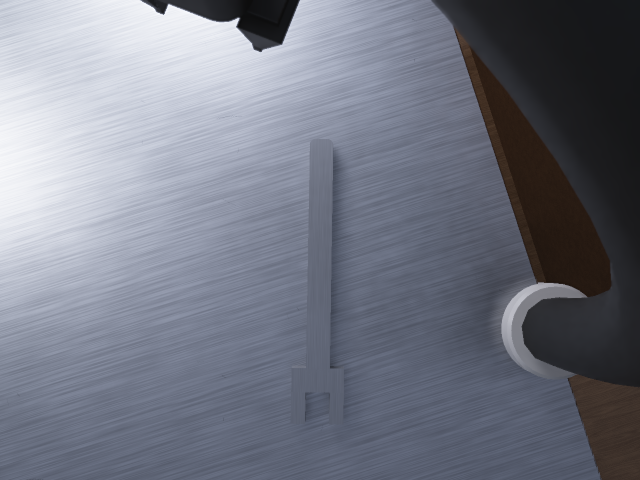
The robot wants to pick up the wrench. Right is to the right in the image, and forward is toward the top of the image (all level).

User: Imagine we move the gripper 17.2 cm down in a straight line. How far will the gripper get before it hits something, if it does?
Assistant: All the way
